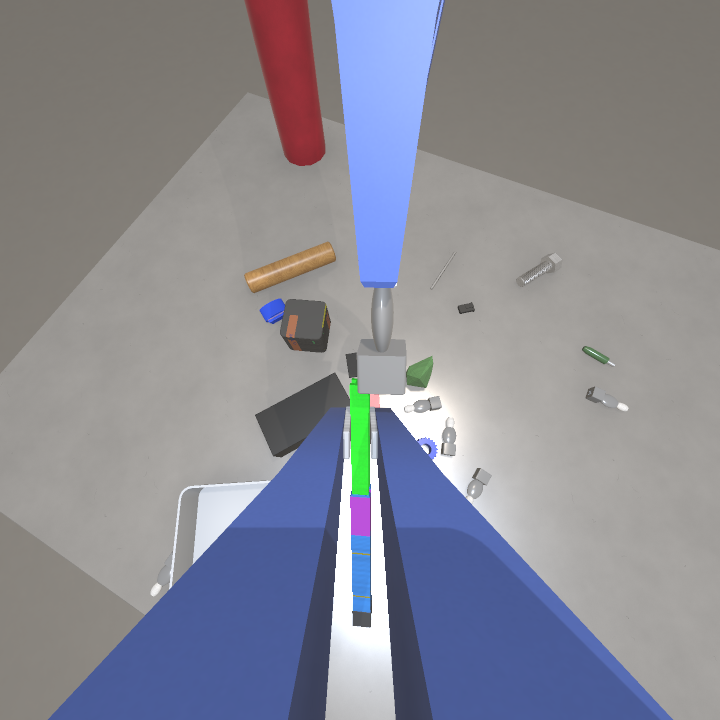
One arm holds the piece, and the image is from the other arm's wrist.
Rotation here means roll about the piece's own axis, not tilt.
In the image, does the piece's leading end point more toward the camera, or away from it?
away
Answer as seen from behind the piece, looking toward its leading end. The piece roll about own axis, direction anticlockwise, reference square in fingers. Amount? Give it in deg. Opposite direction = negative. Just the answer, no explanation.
-0.1
